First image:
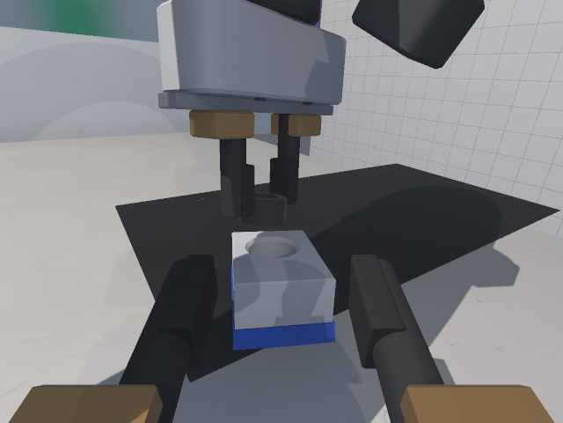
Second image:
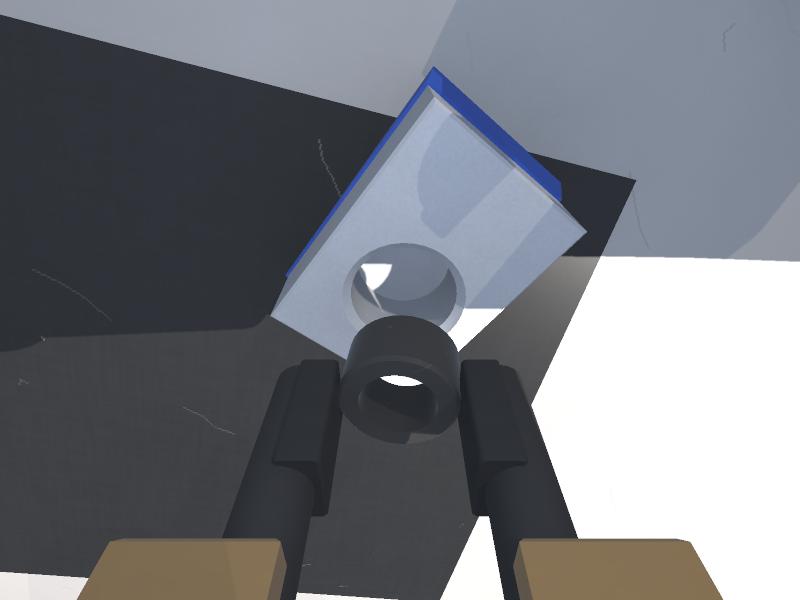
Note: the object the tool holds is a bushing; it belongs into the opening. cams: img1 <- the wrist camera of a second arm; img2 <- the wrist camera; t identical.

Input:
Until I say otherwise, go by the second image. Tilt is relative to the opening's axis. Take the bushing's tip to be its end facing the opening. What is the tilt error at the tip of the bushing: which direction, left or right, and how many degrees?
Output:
Right, 5°

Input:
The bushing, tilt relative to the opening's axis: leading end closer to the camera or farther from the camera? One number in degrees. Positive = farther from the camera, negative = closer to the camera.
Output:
-2

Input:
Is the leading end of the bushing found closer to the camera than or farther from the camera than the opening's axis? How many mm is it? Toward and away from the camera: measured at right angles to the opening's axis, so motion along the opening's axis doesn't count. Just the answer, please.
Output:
farther, 8.4 mm

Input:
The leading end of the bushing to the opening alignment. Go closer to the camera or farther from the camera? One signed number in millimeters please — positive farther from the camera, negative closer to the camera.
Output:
-8.4

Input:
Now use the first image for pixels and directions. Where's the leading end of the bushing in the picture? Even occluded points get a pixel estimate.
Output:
(262, 220)

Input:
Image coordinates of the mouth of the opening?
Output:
(272, 246)

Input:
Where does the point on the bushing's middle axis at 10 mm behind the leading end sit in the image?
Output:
(263, 203)

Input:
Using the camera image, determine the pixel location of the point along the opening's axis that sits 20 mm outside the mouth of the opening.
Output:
(273, 212)

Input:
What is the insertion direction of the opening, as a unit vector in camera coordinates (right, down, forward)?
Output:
[-0.03, 0.96, 0.29]

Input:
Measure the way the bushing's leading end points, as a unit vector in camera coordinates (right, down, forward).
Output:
[-0.07, 0.98, 0.20]

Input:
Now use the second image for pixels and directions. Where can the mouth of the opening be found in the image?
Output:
(403, 299)

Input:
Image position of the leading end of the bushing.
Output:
(403, 360)

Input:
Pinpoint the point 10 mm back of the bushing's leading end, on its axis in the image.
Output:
(399, 391)

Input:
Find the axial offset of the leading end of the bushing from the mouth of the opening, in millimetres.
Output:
13.2 mm

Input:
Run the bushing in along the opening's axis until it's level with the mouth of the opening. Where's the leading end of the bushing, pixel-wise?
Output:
(403, 327)

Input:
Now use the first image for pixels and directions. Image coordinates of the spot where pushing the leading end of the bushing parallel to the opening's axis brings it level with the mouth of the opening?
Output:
(262, 242)
